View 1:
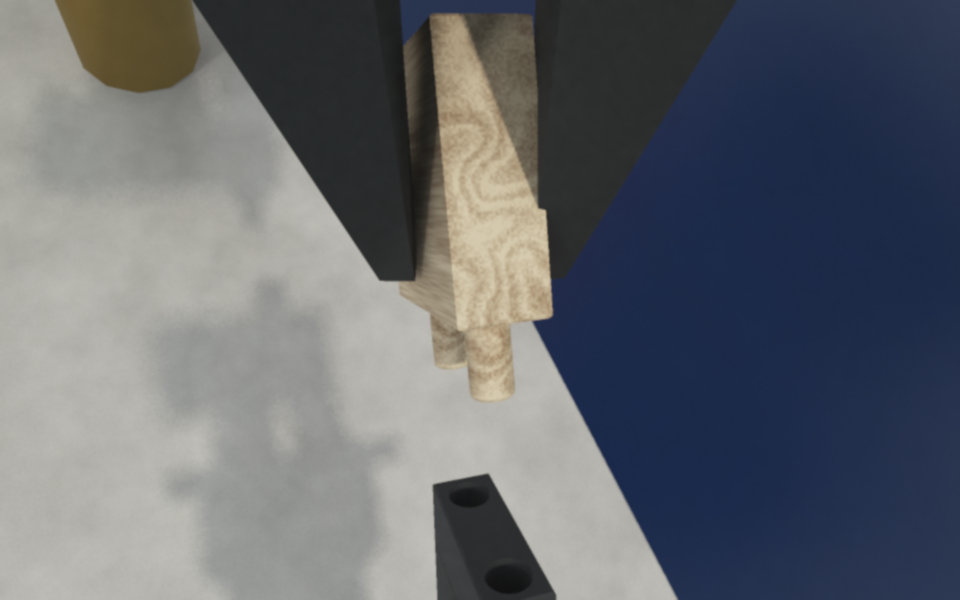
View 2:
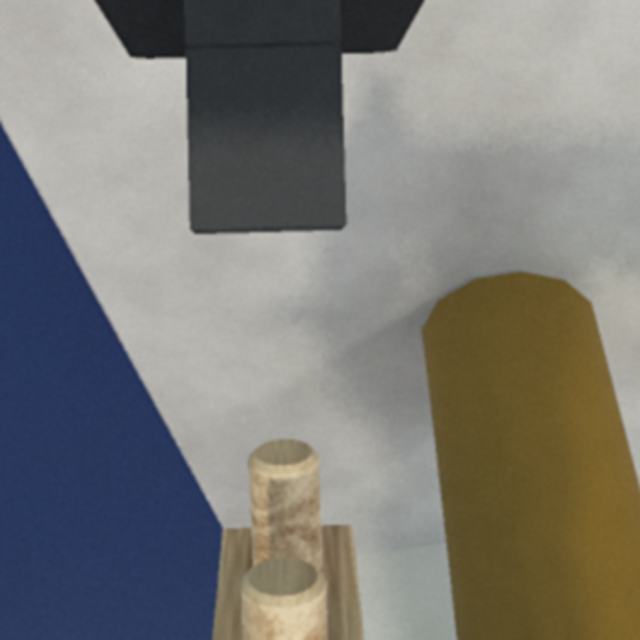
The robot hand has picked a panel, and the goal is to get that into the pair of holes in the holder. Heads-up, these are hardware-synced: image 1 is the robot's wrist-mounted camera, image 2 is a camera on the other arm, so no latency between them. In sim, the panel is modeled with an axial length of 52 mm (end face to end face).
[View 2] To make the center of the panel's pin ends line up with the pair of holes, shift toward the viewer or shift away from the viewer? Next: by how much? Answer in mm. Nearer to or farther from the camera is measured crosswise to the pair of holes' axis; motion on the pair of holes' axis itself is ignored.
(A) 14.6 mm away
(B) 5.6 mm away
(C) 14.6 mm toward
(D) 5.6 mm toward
D
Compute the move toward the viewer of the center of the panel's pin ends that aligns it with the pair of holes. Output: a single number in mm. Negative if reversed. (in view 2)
5.6
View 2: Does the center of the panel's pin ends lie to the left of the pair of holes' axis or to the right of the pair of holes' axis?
Right
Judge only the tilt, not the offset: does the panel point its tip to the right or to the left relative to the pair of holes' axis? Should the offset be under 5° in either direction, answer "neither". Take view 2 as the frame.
neither
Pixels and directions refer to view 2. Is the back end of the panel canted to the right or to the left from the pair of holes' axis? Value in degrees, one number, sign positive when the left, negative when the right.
-1
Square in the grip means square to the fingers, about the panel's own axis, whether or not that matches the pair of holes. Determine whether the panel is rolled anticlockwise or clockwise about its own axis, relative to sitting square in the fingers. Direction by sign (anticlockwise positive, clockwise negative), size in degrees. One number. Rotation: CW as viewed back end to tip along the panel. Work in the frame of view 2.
17
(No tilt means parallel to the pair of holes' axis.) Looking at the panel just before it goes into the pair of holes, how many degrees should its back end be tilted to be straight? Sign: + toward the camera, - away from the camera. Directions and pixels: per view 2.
+12°
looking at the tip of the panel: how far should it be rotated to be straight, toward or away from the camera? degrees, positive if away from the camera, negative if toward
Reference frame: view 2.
+12°
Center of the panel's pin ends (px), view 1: [471, 379]
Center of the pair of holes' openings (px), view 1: [487, 531]
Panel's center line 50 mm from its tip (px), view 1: [443, 61]
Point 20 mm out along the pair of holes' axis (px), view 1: [486, 427]
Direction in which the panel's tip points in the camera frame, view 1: [0.08, 0.99, 0.15]
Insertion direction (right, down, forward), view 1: [0.01, 0.94, 0.33]
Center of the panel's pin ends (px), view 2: [283, 508]
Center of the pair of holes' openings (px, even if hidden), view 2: [268, 216]
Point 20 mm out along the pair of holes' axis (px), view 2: [274, 457]
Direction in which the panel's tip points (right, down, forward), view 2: [-0.03, -0.99, -0.16]
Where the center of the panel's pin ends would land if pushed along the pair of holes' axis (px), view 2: [275, 211]
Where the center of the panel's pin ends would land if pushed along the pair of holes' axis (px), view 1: [473, 511]
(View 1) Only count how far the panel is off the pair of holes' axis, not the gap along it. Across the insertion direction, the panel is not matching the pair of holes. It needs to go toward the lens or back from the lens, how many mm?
Toward the lens, 5.2 mm.
